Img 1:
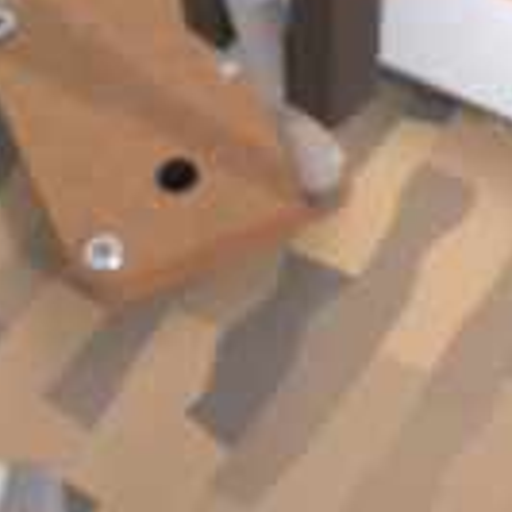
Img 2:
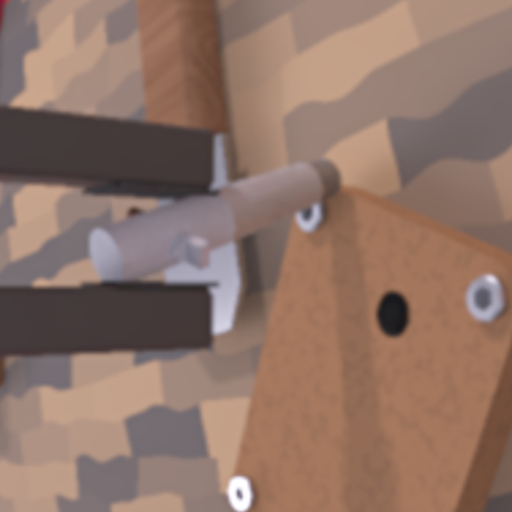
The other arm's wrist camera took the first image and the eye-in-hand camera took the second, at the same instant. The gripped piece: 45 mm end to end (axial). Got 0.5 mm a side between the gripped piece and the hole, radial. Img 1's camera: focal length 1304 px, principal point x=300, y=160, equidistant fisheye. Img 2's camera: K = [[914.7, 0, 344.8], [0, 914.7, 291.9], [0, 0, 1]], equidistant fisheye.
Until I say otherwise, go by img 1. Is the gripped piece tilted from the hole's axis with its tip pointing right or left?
Right
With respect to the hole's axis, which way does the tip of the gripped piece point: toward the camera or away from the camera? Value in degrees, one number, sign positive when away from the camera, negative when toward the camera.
-15
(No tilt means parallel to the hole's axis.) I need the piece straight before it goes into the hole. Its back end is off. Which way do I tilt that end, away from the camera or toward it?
Toward the camera.
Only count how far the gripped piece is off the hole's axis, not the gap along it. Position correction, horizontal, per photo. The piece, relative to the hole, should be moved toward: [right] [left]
Left
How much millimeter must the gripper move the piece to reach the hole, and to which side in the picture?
25.3 mm to the left
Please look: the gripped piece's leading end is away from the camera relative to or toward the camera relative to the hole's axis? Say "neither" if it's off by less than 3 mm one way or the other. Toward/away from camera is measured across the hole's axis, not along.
Toward
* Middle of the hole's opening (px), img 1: x=177, y=175
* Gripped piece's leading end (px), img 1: x=326, y=196
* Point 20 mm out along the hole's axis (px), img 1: x=166, y=106
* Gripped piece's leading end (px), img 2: x=328, y=176
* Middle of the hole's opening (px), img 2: x=392, y=314
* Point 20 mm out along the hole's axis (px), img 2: x=297, y=316
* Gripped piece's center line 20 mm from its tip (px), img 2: x=238, y=209
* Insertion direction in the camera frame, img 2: [0.73, 0.00, 0.68]
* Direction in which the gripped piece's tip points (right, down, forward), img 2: [0.69, -0.33, 0.64]
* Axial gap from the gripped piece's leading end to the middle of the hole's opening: 2.2 mm
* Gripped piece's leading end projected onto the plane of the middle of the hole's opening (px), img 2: x=337, y=177
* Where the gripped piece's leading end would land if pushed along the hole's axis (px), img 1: x=326, y=203
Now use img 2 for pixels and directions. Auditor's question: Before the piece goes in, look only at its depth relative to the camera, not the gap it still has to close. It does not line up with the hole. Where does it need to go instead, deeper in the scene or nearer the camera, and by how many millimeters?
Nearer the camera, 14.7 mm
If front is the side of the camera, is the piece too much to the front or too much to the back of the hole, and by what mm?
Too much to the back, 14.7 mm.
